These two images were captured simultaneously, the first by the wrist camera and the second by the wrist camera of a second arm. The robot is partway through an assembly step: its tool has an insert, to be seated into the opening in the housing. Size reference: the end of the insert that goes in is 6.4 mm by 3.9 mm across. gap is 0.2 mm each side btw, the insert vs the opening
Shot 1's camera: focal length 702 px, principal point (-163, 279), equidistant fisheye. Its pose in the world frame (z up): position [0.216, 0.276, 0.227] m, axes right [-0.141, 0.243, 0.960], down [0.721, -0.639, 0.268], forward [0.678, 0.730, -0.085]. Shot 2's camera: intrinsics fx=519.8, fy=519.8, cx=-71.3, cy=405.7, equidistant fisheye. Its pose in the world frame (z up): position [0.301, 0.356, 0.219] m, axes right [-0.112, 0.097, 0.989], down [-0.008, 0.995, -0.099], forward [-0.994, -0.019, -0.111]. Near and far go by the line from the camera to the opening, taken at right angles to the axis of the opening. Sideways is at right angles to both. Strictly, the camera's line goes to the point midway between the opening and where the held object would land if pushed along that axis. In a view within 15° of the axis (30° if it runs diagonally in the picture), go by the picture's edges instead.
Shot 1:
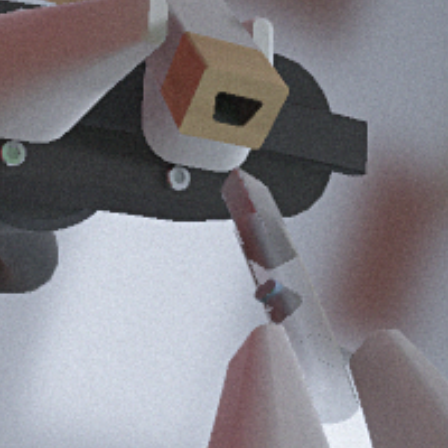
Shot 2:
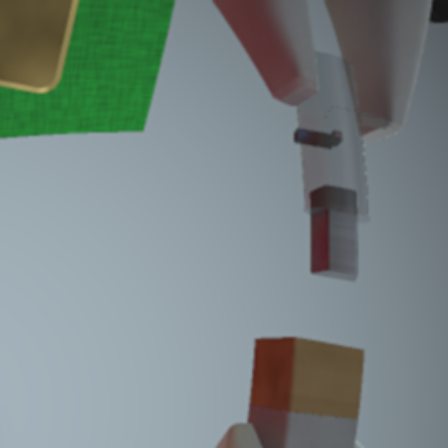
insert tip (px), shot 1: (241, 186)
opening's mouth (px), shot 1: (234, 110)
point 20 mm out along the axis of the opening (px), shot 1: (297, 228)
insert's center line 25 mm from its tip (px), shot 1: (316, 370)
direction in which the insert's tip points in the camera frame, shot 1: [0.06, -0.76, 0.65]
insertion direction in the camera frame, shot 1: [0.08, -0.75, 0.66]
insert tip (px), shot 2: (337, 275)
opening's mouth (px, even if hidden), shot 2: (309, 343)
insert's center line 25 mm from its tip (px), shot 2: (325, 89)
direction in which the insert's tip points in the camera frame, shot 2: [-0.09, 0.99, 0.12]
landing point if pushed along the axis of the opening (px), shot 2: (335, 343)
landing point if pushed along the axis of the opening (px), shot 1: (220, 143)

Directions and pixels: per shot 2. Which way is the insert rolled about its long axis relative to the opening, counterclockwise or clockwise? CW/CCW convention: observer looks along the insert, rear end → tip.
clockwise

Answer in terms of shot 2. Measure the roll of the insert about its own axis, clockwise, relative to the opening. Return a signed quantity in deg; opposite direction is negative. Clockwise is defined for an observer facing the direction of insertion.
20.5

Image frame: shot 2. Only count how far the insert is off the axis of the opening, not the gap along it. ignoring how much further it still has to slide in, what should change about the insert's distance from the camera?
make it farther

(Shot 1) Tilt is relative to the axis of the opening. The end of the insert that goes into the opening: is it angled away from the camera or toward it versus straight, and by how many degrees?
Toward the camera, 1.6°

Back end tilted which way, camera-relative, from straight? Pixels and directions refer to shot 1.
Away from the camera.
